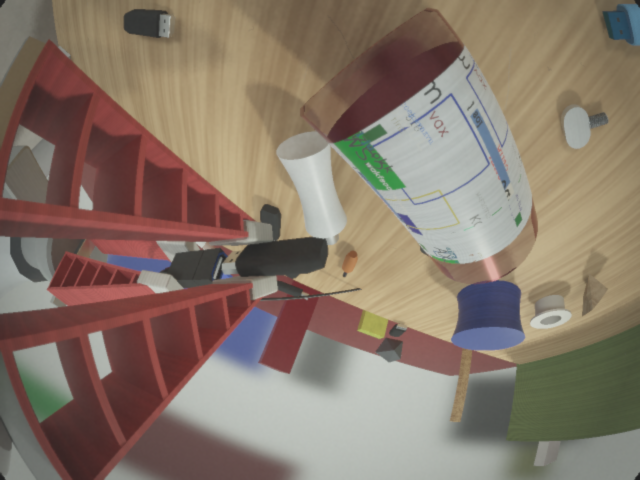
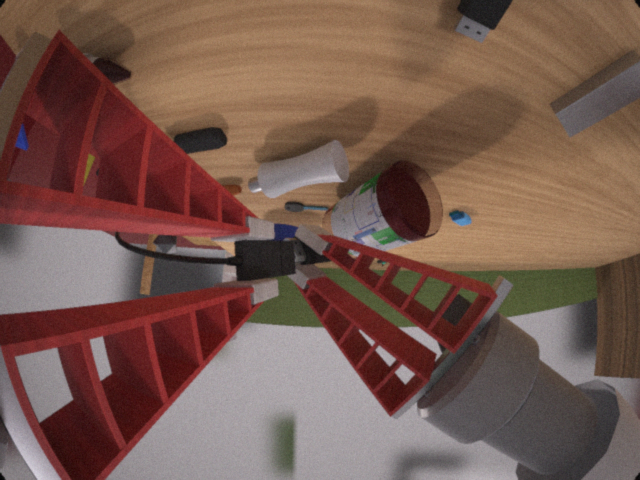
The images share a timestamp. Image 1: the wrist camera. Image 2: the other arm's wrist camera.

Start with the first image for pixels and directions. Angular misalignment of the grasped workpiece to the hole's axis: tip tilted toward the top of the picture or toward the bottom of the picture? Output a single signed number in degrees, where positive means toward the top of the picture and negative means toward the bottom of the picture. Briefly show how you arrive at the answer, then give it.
Tip at [228, 261]
30 mm back along its center line: [288, 256]
If it were straight, that would be at [288, 256]
The difference has a component of 0.0 px toward the bottom of the picture
At about 2.48 px/mm, that's 0.0 / 2.48 = 0.0 mm
Its back end leans asin(0.0 / 30) = 0° that way
Final answer: 0
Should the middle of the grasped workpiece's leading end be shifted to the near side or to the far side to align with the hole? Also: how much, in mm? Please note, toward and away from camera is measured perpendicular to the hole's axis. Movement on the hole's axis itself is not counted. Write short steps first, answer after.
The first image: tip at [228, 261], hole at [219, 267]
The second image: tip at [289, 249], hole at [289, 257]
Let g be the gap along the axis, d the offset away from the first image's camera, and s the offset downward in the first image
s ≈ -2.5 mm
In the first image it looks 4.7 mm out along the axis: 0.77 g + 0.64 d + 0.01 s = 4.7
In the second image it looks 0.8 mm out along the axis: 0.63 g - 0.63 d - 0.45 s = 0.8
Solving: g = 3.1 mm, d = 3.6 mm
Final answer: 3.6 mm to the near side
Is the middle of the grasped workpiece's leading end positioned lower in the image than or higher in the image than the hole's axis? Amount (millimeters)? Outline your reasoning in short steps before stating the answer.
Tip at [228, 261], hole at [219, 267]
Gap along the axis ≈ 3.1 mm
Pushed straight in, it lands at [223, 261]
Its miss has a component of 5.4 px toward the top of the picture
Scale that way ≈ 2.19 px/mm
Offset = 5.4 / 2.19 = 2.5 mm
Final answer: 2.5 mm higher
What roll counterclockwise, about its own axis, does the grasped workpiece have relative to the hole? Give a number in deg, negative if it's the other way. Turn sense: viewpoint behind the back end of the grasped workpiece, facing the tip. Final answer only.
-22
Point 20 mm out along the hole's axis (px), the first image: [256, 264]
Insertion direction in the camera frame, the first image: [-0.96, 0.11, 0.27]
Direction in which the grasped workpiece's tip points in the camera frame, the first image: [-0.96, 0.11, 0.27]
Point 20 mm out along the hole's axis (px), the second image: [310, 256]
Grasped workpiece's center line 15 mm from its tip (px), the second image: [306, 249]
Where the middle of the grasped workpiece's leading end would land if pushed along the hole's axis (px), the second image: [286, 250]
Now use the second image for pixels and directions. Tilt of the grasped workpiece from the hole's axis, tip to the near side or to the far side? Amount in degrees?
0°
